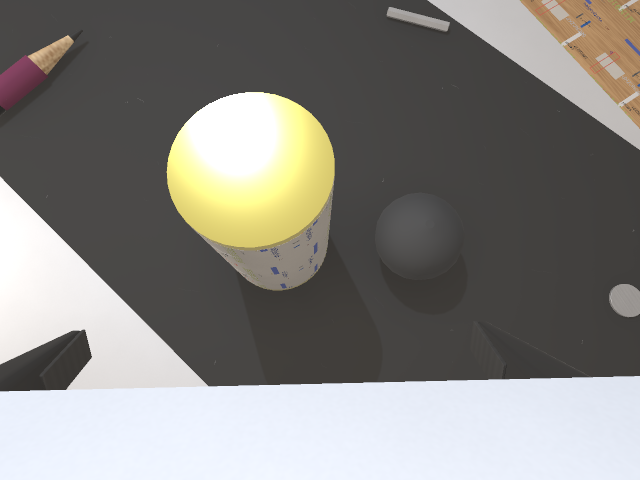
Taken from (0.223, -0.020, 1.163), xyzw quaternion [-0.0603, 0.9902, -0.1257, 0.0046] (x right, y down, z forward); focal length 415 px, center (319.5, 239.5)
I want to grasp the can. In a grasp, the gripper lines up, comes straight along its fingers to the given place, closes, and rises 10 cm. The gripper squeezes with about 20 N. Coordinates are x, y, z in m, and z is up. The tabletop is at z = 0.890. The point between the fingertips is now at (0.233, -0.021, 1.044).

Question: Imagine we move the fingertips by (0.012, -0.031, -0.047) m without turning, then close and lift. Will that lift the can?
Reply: No.

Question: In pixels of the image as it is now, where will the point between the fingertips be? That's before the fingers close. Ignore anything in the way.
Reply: (272, 260)

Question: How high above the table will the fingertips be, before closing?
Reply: 0.108 m
